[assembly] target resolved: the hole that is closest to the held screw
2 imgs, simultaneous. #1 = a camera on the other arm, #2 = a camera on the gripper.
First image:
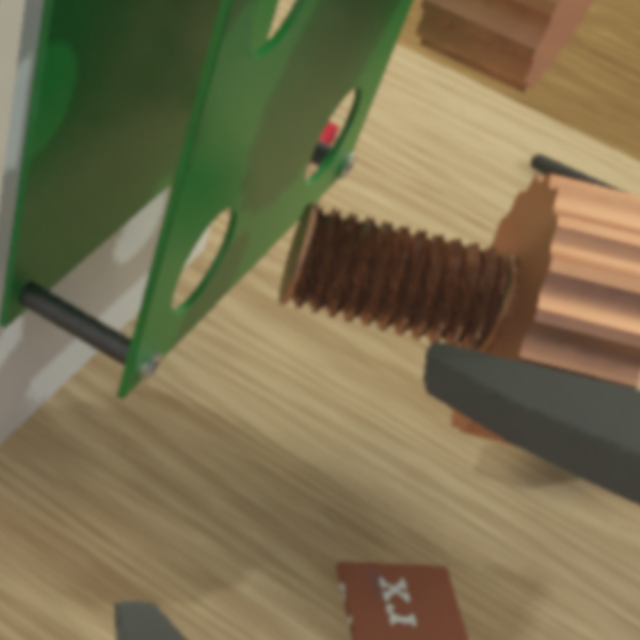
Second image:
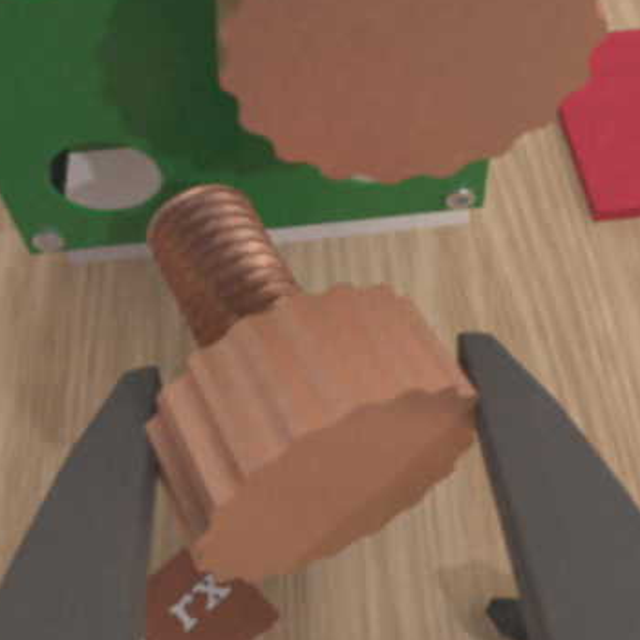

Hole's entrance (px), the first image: (205, 261)
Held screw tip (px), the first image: (292, 253)
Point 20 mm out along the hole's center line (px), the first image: (302, 315)
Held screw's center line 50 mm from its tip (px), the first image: (560, 320)
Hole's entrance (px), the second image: (104, 180)
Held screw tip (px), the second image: (196, 221)
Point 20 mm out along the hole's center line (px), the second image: (99, 268)
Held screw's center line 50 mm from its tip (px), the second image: (321, 445)
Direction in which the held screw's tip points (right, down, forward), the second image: [-0.46, -0.70, 0.55]
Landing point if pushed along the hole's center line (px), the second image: (196, 179)
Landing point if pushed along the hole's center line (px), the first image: (246, 228)
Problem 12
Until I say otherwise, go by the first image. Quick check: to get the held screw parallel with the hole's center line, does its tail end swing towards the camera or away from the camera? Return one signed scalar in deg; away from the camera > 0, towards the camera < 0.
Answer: -17
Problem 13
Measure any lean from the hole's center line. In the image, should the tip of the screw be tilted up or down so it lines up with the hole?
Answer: up
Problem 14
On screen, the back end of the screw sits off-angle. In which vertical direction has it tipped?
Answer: Up
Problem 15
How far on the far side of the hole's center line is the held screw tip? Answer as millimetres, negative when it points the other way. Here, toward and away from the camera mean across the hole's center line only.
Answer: +14
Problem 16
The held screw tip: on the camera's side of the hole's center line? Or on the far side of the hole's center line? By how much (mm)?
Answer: Far side, 14 mm
